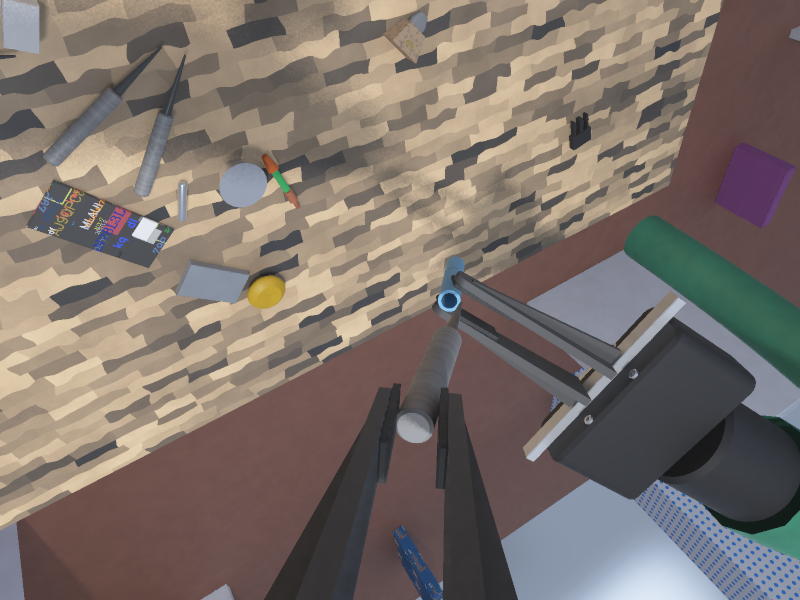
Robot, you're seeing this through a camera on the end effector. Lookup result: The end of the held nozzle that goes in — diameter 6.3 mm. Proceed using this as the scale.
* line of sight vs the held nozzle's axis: 20 deg
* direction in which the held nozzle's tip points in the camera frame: [0.22, -0.31, 0.92]
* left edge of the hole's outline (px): (441, 299)
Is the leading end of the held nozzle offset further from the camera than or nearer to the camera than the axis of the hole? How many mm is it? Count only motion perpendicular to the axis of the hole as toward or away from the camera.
nearer, 2.9 mm
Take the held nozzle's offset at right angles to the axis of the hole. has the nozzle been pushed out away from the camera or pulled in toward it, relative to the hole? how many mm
pulled in toward the camera, 2.9 mm
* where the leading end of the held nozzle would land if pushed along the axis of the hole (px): (461, 296)
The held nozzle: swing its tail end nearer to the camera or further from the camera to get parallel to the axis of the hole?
nearer
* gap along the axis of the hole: 10.0 mm
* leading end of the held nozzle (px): (461, 302)
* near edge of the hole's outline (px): (450, 293)
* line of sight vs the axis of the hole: 17 deg
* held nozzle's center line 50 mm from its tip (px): (444, 346)
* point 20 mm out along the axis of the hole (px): (446, 314)
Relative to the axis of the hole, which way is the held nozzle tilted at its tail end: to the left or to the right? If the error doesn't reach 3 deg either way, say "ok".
left
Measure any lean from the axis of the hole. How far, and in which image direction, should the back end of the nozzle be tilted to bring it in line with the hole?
5° to the right
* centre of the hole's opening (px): (449, 300)
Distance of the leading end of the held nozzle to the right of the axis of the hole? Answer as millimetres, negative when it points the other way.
+5.5
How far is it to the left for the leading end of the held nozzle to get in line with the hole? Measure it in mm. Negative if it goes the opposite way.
+5.5
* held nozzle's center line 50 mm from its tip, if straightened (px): (456, 343)
